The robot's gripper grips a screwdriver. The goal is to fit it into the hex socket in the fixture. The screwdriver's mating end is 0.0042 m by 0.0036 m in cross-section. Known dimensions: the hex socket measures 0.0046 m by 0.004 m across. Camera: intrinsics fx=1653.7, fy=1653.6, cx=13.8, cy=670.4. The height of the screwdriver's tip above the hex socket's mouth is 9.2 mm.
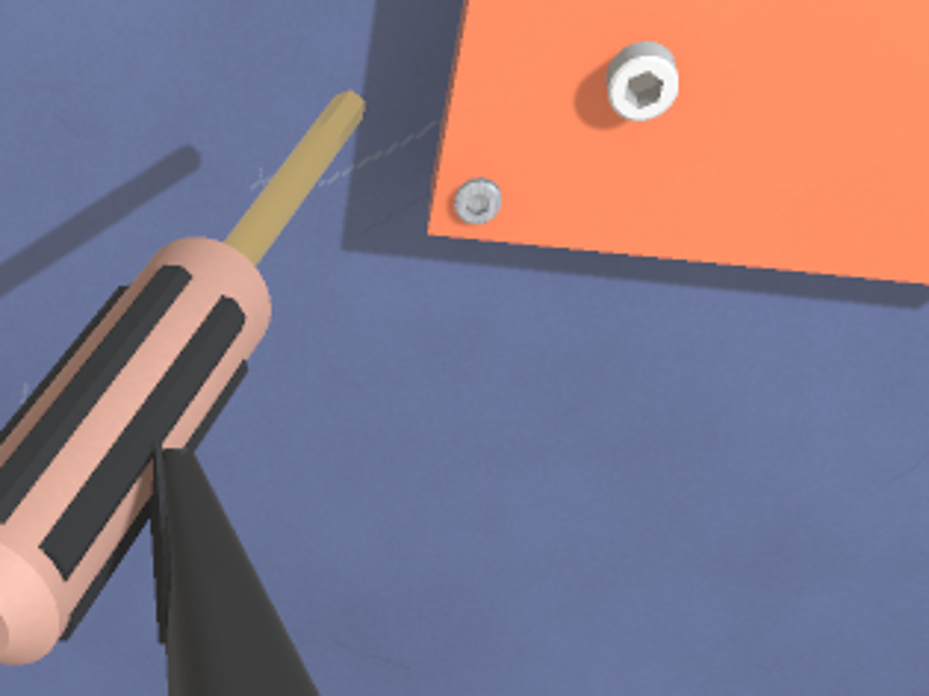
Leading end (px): (349, 105)
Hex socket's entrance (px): (643, 90)
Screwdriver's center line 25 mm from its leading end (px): (277, 202)
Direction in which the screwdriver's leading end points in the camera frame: [0.44, -0.64, 0.64]
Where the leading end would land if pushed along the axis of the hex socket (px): (354, 77)

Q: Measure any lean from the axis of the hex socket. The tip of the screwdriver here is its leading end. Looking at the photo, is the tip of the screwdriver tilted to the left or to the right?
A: To the right.

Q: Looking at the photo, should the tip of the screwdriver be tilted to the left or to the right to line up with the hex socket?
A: To the left.

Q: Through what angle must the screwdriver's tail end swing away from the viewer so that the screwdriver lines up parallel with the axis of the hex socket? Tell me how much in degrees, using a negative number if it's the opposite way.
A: -2

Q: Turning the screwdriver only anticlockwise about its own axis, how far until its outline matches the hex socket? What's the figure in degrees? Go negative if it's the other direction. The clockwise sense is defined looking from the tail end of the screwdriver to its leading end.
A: 0

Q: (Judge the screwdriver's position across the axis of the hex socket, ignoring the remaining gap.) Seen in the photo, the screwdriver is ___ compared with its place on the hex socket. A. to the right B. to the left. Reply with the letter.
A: B

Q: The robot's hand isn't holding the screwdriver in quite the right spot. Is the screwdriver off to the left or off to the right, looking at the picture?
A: It's off to the left.
